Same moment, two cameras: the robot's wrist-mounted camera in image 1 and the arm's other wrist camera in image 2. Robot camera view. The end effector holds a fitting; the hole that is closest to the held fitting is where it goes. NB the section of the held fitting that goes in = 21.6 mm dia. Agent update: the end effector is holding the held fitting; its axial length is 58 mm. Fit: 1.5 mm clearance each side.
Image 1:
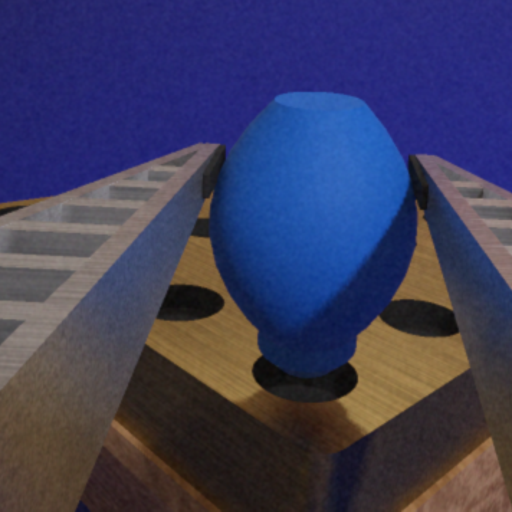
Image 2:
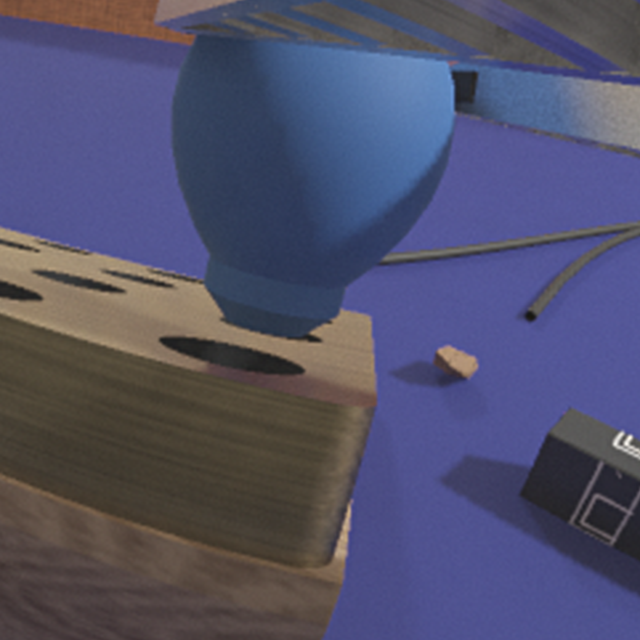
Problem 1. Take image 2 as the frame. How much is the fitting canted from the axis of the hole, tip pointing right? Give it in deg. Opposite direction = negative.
-1.3
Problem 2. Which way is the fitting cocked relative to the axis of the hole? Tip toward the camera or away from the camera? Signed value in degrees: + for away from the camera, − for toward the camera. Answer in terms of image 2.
5.7
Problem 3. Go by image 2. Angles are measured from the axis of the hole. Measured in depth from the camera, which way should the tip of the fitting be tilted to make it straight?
Toward the camera
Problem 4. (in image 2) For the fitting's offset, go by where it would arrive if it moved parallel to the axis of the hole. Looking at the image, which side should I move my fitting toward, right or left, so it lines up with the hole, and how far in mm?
Left, 4 mm
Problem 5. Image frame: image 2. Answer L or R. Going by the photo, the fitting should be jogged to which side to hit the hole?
L
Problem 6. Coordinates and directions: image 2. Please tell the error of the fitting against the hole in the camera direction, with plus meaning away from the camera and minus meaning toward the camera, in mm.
-6 mm
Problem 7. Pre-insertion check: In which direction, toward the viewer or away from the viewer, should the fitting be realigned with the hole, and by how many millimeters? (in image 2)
Away from the viewer, 6 mm
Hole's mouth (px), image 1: (305, 372)
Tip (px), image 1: (306, 360)
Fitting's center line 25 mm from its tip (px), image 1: (311, 252)
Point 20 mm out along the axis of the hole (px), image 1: (312, 288)
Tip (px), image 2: (264, 324)
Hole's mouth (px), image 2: (232, 354)
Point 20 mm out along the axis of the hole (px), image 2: (259, 236)
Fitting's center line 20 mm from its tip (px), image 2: (295, 199)
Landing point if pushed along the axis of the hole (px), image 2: (254, 366)
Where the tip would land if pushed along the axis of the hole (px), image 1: (303, 389)
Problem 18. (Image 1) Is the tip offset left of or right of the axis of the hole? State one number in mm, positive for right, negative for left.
0
